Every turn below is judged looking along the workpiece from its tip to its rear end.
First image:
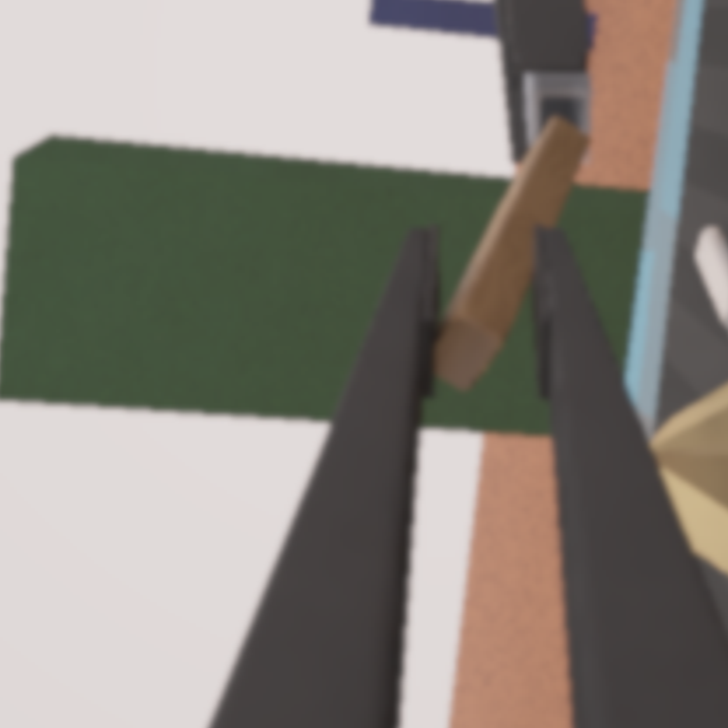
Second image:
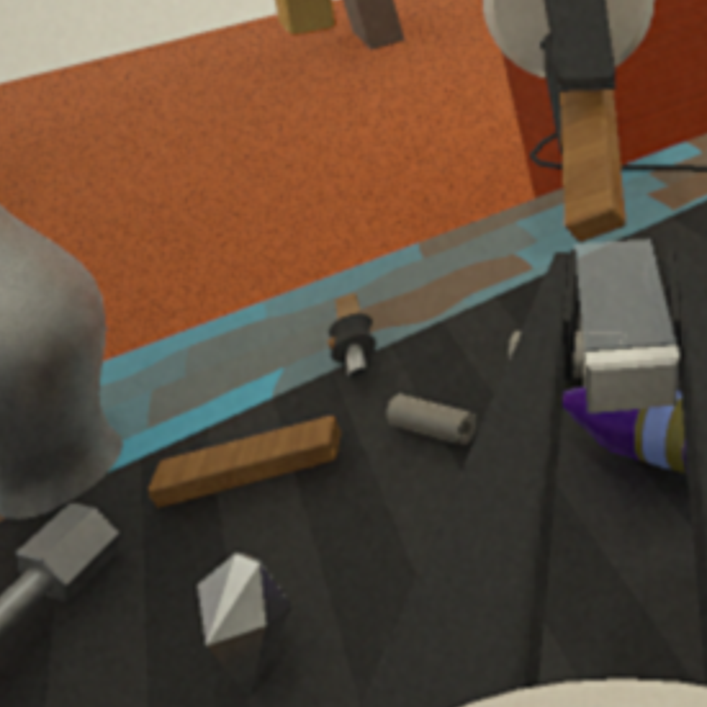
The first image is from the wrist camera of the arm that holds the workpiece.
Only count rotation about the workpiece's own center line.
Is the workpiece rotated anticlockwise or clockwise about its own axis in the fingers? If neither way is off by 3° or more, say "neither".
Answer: Anticlockwise
